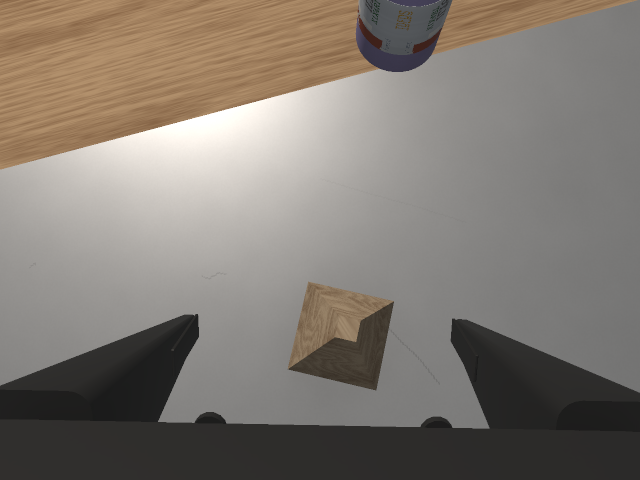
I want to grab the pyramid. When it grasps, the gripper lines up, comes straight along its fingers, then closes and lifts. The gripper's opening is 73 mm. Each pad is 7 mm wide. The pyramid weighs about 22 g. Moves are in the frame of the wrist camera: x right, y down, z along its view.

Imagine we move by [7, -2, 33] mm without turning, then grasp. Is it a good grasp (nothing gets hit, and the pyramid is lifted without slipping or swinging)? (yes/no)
yes

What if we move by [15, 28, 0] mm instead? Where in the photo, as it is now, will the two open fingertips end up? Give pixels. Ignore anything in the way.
[251, 422] and [504, 427]

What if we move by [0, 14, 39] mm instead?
[223, 345] and [424, 349]

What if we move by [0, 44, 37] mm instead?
[221, 429] and [424, 433]
